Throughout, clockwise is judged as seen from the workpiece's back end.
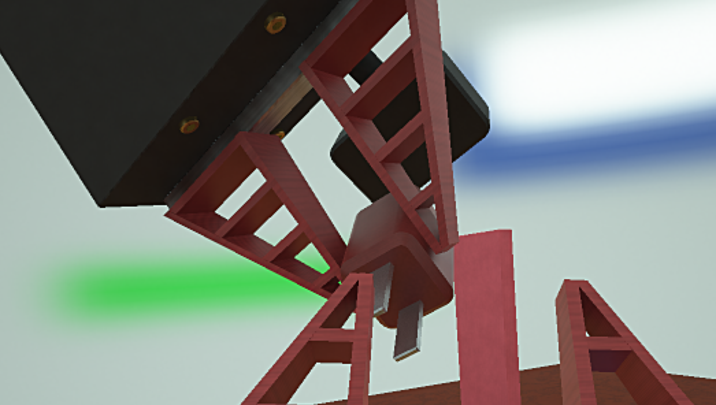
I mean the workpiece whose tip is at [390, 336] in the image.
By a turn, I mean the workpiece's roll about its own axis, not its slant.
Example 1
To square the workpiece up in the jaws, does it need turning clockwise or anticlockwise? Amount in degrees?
clockwise, 9 degrees
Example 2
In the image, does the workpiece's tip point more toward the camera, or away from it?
toward
